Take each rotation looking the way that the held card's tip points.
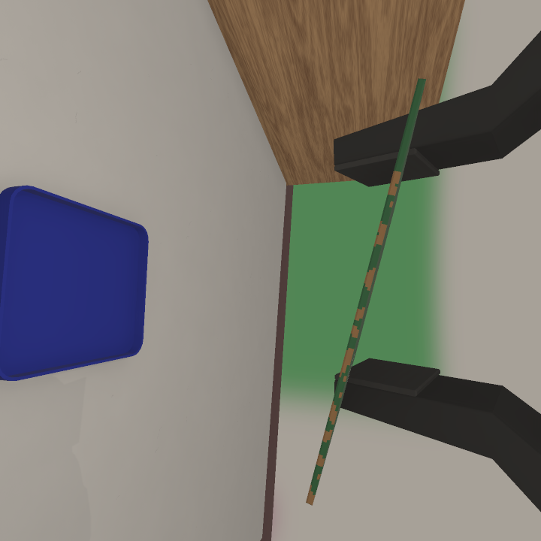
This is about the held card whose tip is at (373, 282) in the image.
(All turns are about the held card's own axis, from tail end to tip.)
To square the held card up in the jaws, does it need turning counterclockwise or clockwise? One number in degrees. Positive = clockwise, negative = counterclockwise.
-15
